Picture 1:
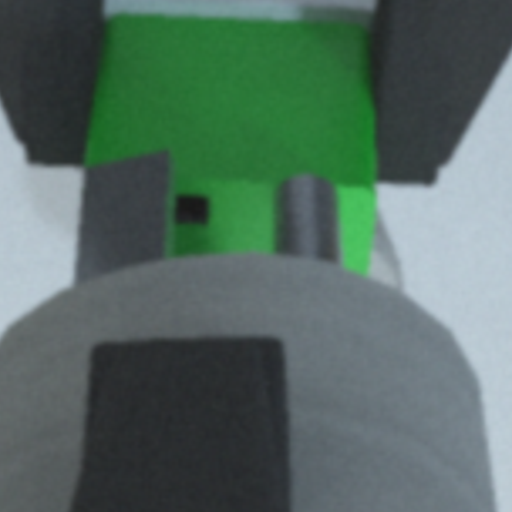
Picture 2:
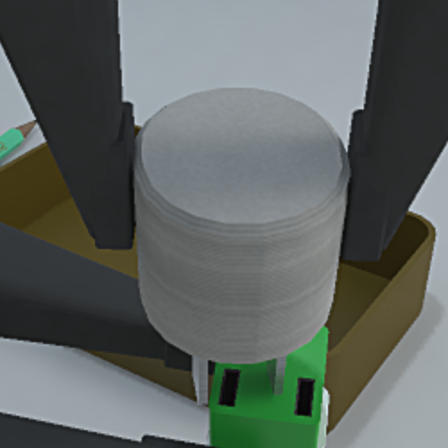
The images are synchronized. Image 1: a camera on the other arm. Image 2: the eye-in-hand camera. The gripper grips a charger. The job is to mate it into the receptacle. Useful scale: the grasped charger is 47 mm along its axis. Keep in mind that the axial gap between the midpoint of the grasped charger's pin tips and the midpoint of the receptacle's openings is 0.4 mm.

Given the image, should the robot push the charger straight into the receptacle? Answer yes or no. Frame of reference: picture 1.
No. Twist the charger 18° clockwise, as seen from its back end. Move the charger 6.7 mm to the far side. Then slide it straight in.
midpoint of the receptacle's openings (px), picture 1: (224, 275)
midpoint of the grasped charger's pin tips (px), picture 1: (225, 211)
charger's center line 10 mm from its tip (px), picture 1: (225, 312)
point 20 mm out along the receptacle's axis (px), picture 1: (213, 485)
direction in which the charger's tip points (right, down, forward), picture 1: [0.06, -0.64, 0.77]
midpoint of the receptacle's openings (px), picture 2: (270, 367)
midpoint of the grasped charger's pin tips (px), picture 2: (231, 362)
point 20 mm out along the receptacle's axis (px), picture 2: (274, 291)
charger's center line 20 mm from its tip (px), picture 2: (234, 283)
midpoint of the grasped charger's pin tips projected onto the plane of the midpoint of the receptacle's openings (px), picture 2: (231, 363)
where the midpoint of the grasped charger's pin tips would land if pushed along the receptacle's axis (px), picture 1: (225, 207)
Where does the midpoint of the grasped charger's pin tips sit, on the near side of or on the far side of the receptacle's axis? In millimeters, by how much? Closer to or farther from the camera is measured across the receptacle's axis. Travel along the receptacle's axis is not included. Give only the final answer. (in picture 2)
far side, 0.5 mm
